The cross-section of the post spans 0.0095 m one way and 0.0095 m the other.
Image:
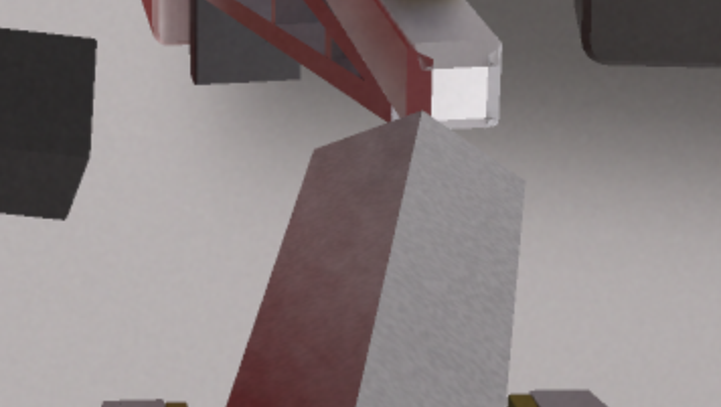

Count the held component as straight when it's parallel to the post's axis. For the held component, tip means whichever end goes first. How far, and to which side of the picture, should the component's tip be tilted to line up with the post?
21° to the left

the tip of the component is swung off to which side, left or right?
right

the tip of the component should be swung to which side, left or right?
left

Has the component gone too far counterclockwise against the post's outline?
No

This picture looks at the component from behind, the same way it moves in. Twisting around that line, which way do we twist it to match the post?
Counterclockwise.

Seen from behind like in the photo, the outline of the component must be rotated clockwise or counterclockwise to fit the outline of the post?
counterclockwise

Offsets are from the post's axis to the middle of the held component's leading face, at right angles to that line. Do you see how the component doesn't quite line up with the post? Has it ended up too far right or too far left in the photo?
It's ended up too far left.

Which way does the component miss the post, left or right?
left

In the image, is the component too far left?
Yes

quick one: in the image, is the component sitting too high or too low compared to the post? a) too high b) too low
b
